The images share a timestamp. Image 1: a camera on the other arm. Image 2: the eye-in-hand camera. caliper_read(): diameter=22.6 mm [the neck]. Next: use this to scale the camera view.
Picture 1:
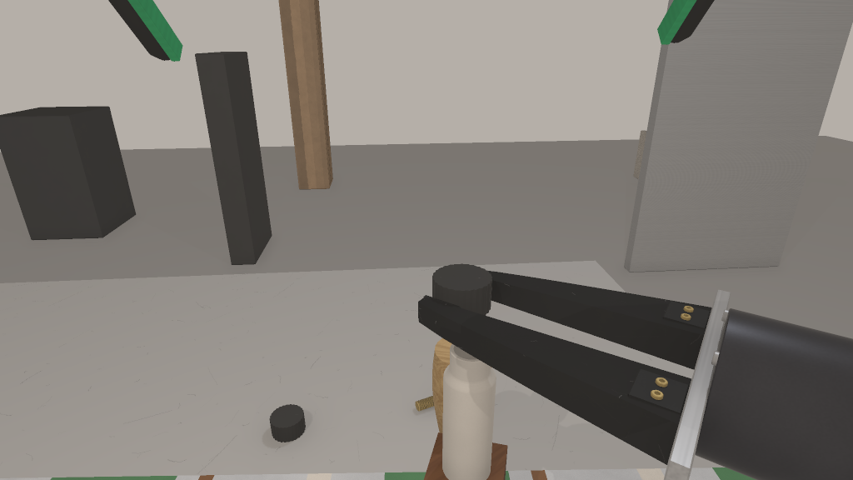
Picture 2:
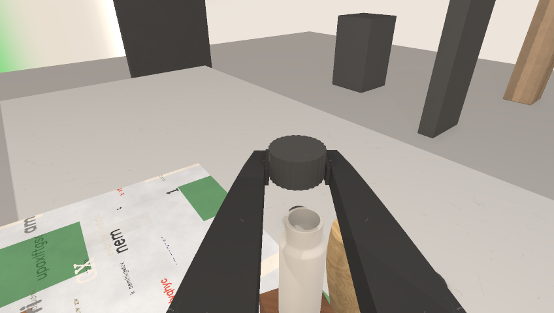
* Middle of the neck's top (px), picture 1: (470, 349)
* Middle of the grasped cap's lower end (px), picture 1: (461, 305)
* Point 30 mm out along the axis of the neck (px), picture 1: (472, 300)
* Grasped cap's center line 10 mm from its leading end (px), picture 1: (462, 288)
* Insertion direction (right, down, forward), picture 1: [0.00, 0.92, 0.38]
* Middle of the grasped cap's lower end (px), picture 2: (296, 174)
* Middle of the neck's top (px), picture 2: (304, 219)
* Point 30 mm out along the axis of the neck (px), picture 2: (306, 175)
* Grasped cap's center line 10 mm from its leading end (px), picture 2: (296, 158)
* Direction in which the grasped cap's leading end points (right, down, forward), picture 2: [0.00, 0.87, 0.50]
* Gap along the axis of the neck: 0.028 m
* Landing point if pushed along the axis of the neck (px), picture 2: (295, 215)
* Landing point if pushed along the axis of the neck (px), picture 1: (460, 351)

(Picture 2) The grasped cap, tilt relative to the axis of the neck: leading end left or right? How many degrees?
0°

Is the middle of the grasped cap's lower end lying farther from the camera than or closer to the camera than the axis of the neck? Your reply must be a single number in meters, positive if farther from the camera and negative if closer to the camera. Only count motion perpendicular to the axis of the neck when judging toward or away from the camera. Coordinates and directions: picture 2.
0.003

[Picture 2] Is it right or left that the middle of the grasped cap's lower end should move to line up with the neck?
Right

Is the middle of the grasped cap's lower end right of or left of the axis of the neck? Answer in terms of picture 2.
Left
